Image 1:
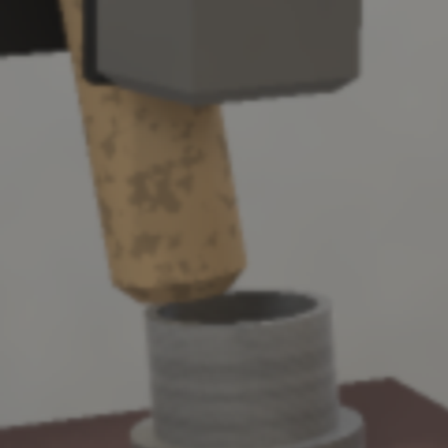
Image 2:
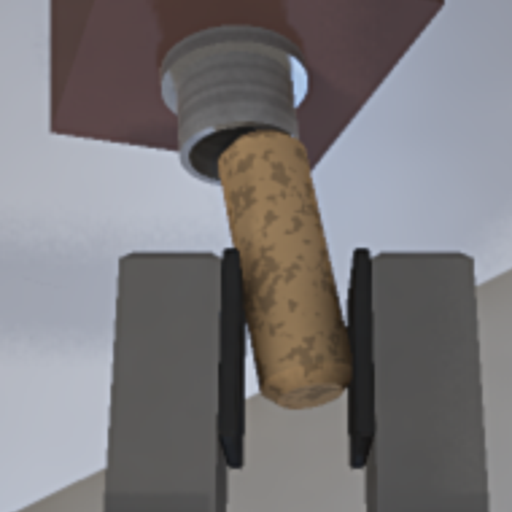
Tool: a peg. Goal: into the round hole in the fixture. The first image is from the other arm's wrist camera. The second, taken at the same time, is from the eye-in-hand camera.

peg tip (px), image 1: (183, 294)
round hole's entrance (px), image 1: (238, 307)
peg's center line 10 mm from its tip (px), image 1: (163, 180)
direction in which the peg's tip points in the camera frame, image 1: [0.11, 0.96, 0.26]
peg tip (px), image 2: (259, 148)
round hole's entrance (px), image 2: (240, 155)
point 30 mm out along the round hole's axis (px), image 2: (256, 364)
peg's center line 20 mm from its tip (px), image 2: (287, 283)
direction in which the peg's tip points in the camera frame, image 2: [-0.18, -0.91, 0.38]
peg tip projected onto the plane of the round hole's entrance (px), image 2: (259, 139)
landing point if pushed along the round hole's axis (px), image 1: (185, 310)
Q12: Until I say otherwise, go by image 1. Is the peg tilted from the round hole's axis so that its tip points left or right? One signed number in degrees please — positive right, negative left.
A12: 5
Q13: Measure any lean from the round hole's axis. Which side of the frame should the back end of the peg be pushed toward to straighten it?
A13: Right
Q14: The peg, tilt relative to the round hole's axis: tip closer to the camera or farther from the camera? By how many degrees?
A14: 3° closer
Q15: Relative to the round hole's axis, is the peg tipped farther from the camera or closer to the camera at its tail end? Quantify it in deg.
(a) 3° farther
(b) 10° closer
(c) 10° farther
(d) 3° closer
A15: a
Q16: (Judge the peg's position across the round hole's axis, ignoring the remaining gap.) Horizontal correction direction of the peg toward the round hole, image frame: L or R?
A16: R
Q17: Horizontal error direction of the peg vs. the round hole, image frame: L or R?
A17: L
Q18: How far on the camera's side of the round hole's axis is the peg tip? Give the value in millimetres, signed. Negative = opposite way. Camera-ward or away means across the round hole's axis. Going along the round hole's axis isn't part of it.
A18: 0
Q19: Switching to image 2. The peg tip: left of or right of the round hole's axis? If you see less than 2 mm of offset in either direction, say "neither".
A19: right
